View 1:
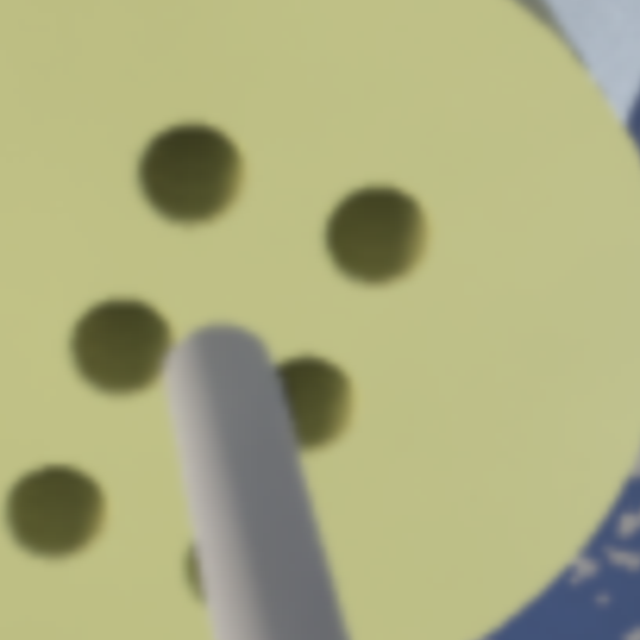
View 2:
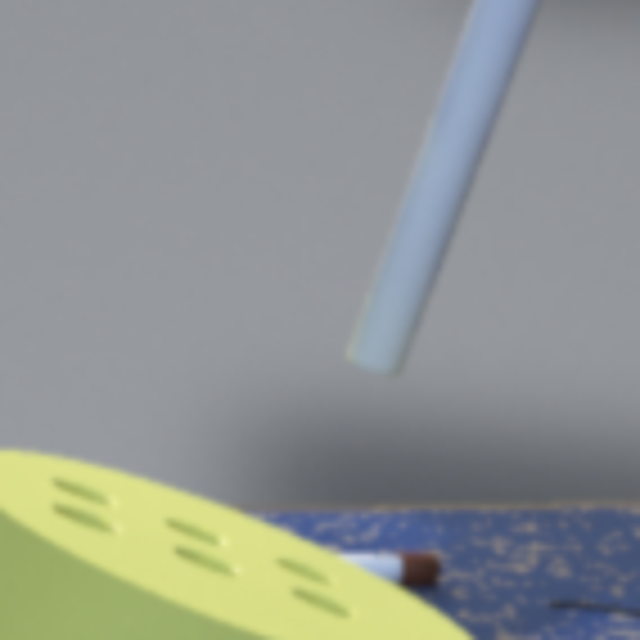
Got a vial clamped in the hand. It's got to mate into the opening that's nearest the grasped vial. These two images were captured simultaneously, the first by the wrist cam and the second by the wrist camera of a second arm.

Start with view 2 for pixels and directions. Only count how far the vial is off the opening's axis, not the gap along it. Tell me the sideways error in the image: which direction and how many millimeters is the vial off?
Left, 2.5 mm

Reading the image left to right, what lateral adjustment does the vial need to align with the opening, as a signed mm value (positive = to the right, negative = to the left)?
+2.5 mm

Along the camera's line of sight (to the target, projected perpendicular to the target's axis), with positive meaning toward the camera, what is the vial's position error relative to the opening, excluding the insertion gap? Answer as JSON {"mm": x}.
{"mm": 2.3}

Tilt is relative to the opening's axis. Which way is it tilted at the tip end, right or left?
right

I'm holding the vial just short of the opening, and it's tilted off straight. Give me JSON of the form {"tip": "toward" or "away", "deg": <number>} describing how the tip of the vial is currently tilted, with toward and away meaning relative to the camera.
{"tip": "away", "deg": 6}

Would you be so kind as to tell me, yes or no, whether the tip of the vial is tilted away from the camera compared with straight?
Yes

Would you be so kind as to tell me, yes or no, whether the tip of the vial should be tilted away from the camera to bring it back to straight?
No
